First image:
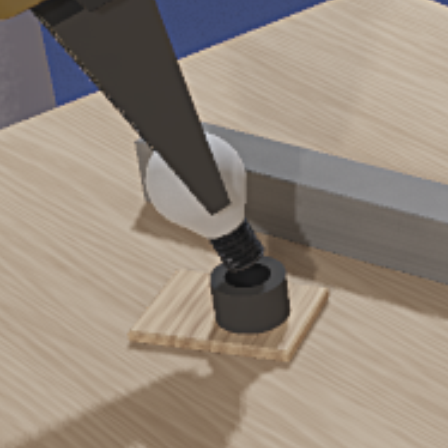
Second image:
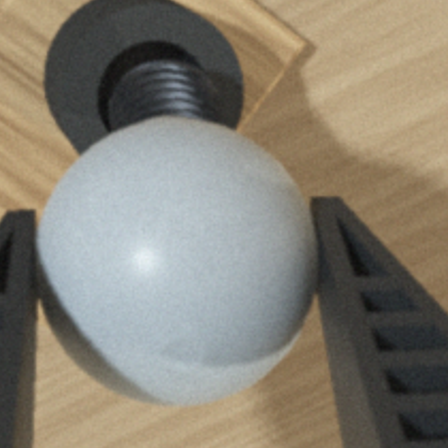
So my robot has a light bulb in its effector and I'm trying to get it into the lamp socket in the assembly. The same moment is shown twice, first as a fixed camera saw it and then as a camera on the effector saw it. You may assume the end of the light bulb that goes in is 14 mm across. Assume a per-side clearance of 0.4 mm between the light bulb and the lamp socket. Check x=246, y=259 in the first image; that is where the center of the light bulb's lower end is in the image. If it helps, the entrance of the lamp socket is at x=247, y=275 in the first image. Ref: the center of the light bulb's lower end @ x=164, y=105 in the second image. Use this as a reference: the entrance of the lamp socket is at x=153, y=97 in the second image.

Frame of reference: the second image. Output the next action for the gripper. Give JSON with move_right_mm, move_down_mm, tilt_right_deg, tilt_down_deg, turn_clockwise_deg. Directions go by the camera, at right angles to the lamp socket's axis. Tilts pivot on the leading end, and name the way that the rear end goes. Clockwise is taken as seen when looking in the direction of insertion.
{"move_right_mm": -0.1, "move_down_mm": 0.1, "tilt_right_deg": 10, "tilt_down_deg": -20, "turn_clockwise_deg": 0}

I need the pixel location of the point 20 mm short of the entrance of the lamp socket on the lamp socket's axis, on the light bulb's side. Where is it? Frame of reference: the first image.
x=240, y=222

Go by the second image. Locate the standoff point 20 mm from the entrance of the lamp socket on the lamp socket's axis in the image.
x=190, y=129

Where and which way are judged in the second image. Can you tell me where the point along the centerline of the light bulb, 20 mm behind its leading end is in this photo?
x=171, y=197

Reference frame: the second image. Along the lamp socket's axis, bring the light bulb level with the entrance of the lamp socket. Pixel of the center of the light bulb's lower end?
x=154, y=95

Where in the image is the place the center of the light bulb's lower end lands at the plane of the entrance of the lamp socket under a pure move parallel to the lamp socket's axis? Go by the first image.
x=248, y=275
